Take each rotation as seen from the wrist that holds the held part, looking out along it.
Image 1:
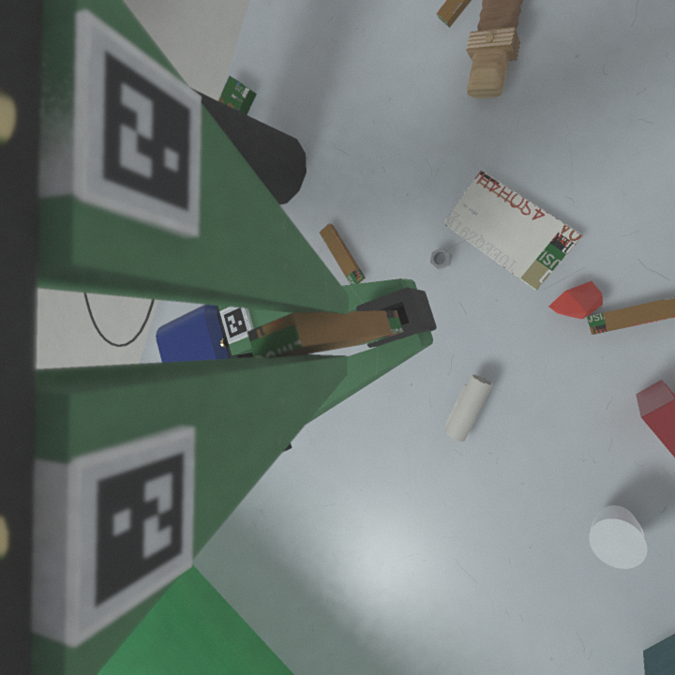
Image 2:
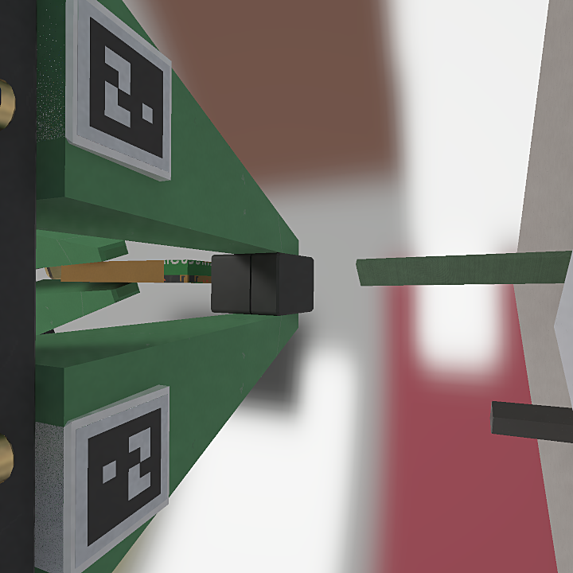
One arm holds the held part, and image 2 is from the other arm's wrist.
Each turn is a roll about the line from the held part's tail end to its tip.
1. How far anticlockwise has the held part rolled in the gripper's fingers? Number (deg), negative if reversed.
+19
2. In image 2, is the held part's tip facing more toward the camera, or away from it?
Toward
